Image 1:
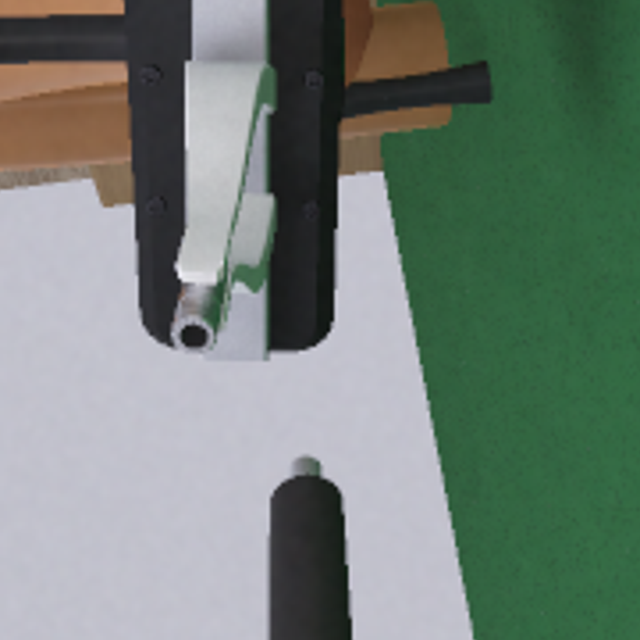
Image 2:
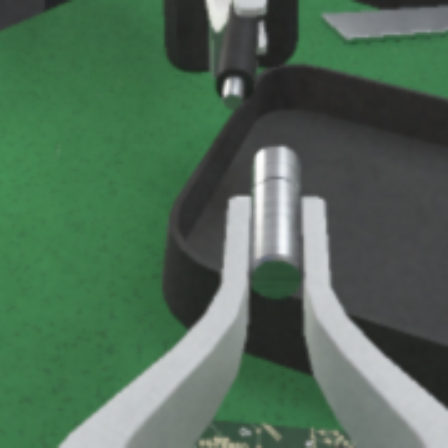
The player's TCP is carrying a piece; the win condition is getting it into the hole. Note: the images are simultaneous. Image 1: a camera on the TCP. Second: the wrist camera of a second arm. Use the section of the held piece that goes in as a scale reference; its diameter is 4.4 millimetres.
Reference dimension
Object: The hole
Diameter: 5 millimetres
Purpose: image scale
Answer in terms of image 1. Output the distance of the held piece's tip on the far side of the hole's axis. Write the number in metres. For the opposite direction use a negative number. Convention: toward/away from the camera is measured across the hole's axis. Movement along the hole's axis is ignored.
-0.0127

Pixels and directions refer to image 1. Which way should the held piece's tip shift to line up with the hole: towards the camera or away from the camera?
away

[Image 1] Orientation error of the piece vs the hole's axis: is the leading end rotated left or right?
left
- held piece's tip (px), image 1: (305, 468)
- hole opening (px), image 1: (194, 336)
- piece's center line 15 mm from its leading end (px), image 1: (307, 550)
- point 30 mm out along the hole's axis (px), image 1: (171, 445)
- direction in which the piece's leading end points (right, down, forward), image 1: [-0.05, -0.44, 0.89]
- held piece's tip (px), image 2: (232, 101)
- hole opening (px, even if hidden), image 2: (276, 164)
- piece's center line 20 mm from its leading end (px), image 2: (238, 58)
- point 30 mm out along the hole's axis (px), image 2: (277, 66)
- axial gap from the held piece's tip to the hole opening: 0.0476 m
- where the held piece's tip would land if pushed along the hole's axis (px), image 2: (217, 262)
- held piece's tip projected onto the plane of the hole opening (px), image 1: (313, 287)

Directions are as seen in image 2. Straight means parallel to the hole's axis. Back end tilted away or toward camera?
away

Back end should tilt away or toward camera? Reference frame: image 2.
toward

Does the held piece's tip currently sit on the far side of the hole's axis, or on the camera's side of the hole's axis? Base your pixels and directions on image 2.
far side

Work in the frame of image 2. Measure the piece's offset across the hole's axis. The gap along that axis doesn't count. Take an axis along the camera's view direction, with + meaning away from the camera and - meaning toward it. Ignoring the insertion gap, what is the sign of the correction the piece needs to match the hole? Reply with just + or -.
-
